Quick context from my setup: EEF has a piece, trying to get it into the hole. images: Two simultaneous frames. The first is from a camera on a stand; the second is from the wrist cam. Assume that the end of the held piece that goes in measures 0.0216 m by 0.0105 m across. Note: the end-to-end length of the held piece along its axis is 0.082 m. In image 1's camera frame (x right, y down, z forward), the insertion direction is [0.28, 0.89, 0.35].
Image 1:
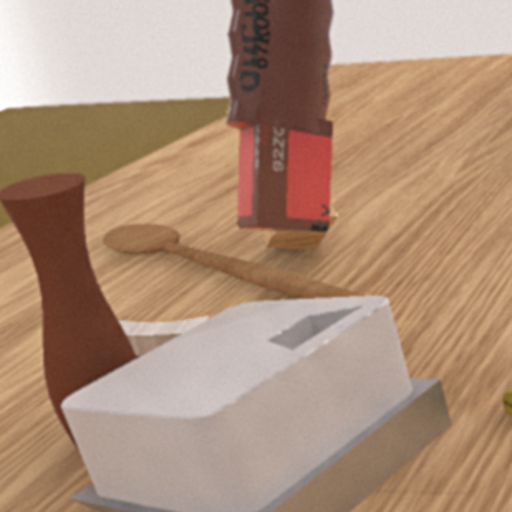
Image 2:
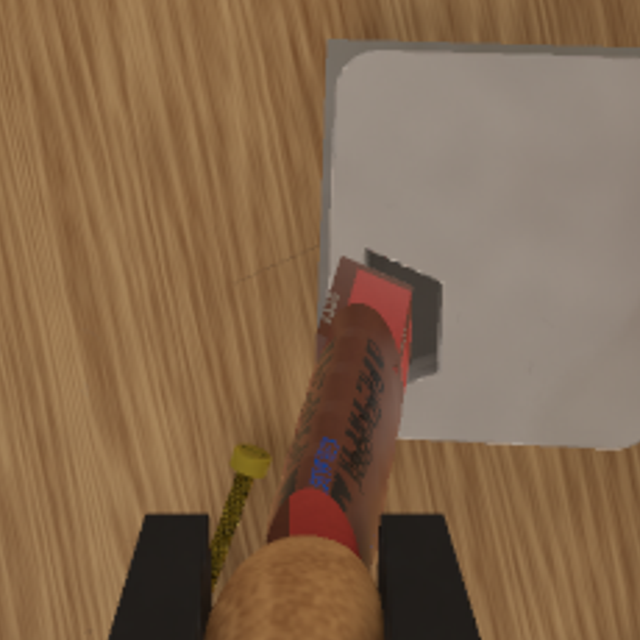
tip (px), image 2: (376, 320)
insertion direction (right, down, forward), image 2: [0.08, -0.11, 0.99]
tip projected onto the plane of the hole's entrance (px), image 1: (308, 334)
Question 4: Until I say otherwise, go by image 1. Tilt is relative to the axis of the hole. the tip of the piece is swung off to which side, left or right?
left
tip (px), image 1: (276, 229)
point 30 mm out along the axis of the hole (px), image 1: (269, 199)
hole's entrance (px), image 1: (308, 326)
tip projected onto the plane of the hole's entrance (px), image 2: (379, 299)
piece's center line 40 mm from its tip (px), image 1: (282, 33)
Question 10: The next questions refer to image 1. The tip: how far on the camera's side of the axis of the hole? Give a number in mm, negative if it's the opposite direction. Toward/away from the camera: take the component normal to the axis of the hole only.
5.7
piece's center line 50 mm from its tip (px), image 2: (324, 532)
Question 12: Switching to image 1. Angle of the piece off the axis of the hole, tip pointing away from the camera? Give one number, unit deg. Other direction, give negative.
-12
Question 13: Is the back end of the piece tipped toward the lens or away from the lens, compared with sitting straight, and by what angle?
Away from the lens, 12°
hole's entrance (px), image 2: (401, 326)
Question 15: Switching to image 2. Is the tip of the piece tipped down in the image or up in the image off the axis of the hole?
up
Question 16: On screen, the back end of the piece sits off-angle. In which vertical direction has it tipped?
Down
